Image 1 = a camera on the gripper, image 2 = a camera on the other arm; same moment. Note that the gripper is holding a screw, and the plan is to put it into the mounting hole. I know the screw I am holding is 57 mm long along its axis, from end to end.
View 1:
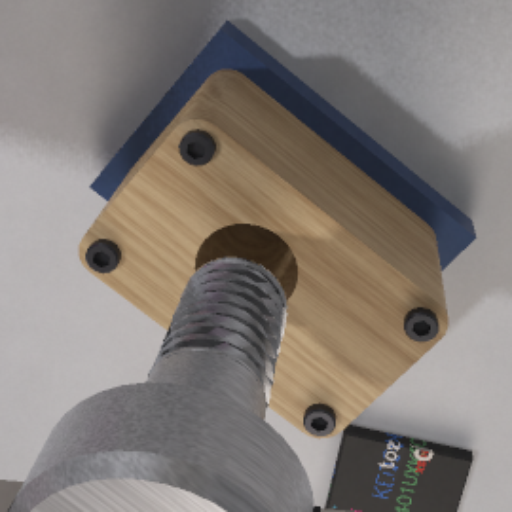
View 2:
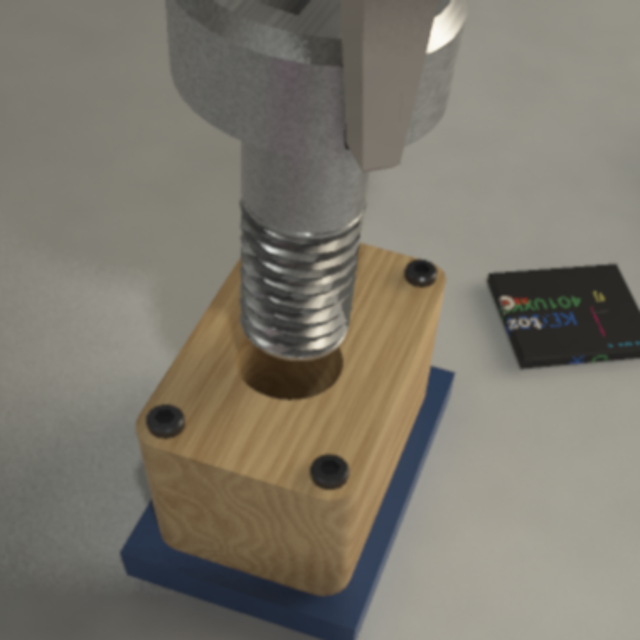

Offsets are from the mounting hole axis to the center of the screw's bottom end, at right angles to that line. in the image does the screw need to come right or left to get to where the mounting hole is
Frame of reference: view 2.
left
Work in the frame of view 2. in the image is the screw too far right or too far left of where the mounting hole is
too far right
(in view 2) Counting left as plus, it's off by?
-1 mm
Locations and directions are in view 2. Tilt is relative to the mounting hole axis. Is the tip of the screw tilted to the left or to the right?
The tip is tilted to the left.
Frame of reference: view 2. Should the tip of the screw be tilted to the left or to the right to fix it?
The tip should be tilted to the right.
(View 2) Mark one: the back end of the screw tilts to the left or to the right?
right
